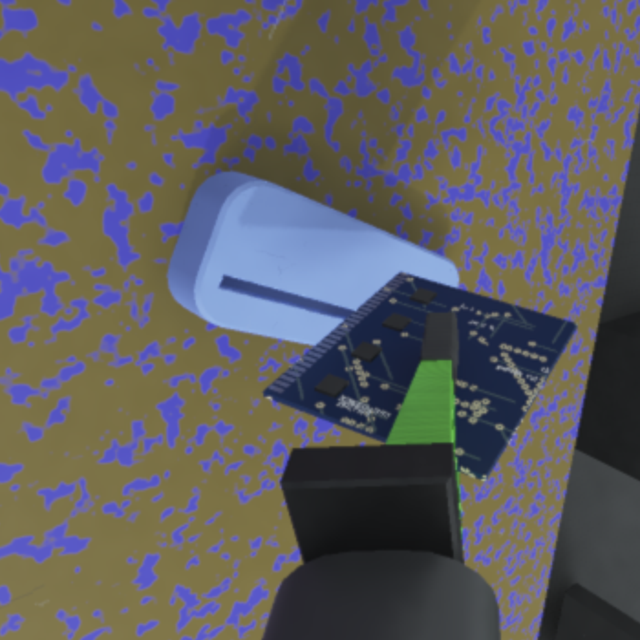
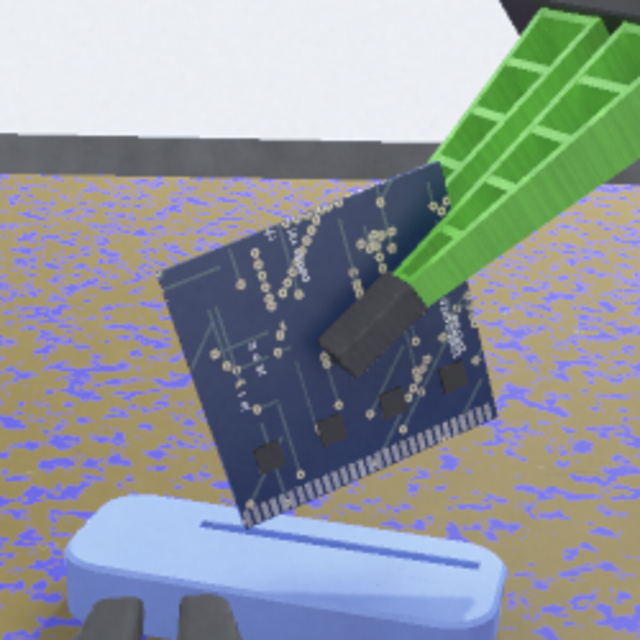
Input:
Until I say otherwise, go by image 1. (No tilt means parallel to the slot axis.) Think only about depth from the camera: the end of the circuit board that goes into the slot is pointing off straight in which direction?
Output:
Toward the camera

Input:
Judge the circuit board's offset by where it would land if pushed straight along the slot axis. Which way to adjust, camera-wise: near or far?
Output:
Far.

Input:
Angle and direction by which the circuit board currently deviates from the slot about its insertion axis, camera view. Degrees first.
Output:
37° counterclockwise

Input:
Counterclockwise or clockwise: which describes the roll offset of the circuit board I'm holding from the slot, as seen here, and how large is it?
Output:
Counterclockwise, 37°.

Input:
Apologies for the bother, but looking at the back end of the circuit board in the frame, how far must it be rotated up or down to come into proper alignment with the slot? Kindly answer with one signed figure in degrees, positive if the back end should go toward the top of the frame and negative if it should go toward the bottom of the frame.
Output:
-7°

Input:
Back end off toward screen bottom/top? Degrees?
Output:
Toward screen top, 7°
